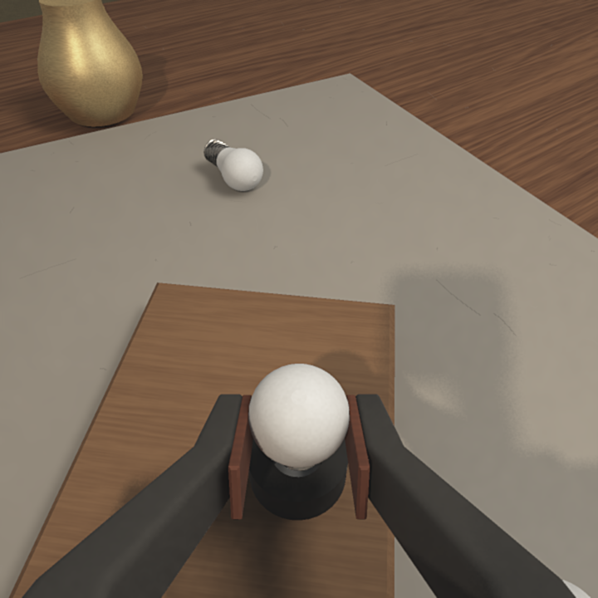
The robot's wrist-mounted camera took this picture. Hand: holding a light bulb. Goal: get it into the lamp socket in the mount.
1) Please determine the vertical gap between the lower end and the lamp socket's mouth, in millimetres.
2.5 mm

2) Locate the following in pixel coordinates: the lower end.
[299, 446]

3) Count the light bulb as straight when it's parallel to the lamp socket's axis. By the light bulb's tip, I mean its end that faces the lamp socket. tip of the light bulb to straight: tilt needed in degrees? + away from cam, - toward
-14°

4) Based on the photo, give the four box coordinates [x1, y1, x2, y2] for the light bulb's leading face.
[275, 423, 322, 471]

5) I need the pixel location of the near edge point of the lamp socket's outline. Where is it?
[297, 476]

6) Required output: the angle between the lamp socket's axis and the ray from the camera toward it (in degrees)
28 degrees

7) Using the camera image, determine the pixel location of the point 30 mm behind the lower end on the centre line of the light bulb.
[298, 405]

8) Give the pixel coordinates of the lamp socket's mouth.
[297, 451]

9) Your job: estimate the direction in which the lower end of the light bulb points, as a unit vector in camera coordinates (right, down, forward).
[0.00, 0.51, 0.86]

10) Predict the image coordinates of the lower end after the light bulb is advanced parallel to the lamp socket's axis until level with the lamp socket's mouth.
[299, 451]
